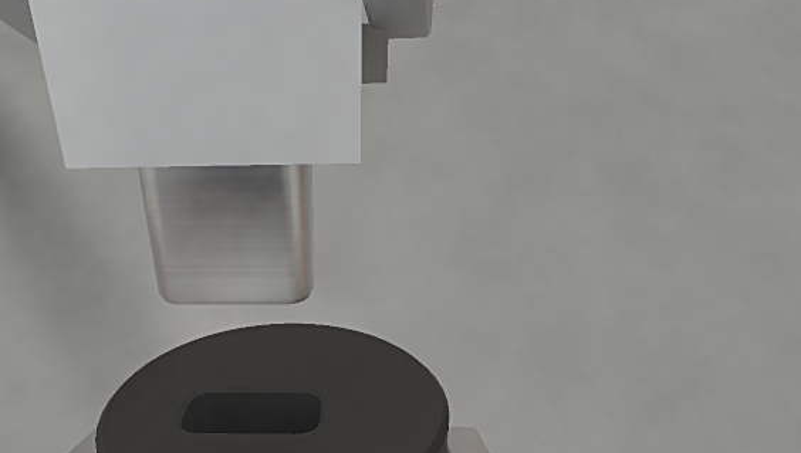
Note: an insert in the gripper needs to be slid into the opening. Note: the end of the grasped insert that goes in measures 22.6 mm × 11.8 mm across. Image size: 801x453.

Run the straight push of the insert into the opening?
Yes. It's lined up and straight, so slide it straight in.
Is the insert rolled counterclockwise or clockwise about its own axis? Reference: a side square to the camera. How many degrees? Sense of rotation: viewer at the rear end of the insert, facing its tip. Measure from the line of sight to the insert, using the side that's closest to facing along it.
Clockwise, 13 deg
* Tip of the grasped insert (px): (239, 289)
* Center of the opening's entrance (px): (252, 408)
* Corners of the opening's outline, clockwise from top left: (193, 388), (322, 389), (318, 431), (174, 429)
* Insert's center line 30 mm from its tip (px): (217, 68)
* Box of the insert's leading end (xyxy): [157, 275, 313, 304]
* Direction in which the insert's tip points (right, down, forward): [0.03, 0.89, 0.45]
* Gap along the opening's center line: 21.5 mm
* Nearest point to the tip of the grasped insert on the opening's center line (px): (239, 289)
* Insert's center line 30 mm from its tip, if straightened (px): (216, 68)
